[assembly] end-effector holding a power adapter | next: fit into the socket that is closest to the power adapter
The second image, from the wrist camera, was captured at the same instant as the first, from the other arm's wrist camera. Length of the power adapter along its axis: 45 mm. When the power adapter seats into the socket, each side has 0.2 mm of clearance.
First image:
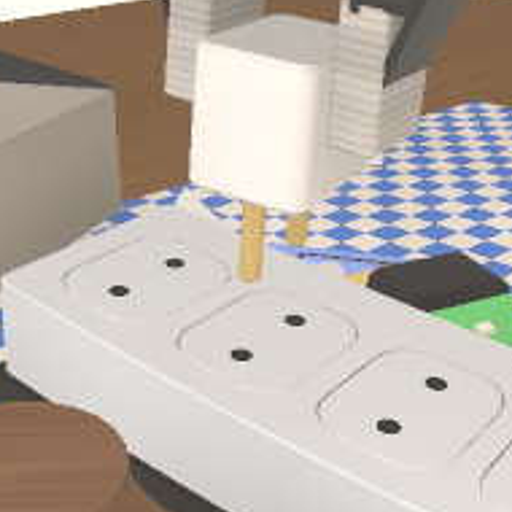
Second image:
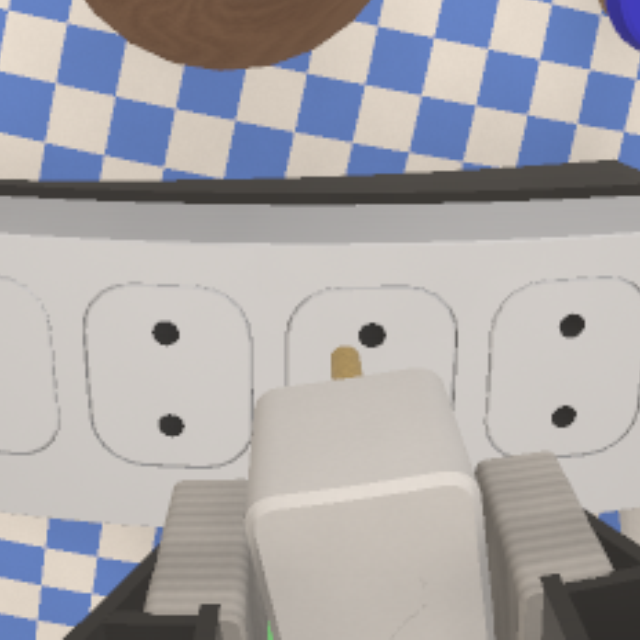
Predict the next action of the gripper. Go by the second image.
Roll the power adapter 8.6° clockwise, as seen from its back end. Move the power adapter 0.35 cm right and 0.73 cm to the far side. Then guide it straight in.

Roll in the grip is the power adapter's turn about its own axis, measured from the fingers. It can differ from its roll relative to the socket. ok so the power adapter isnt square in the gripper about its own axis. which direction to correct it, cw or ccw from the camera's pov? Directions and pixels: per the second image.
cw
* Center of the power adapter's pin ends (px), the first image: (273, 259)
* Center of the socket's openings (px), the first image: (269, 337)
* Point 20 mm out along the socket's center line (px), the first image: (275, 255)
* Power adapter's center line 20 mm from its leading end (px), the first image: (281, 166)
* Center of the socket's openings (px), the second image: (371, 382)
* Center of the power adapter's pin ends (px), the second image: (353, 411)
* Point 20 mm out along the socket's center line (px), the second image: (379, 437)
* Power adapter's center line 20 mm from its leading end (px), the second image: (362, 481)
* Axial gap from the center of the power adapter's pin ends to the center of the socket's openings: 2.34 cm
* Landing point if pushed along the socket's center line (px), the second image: (347, 349)
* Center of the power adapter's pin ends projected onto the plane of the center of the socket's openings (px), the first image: (265, 357)
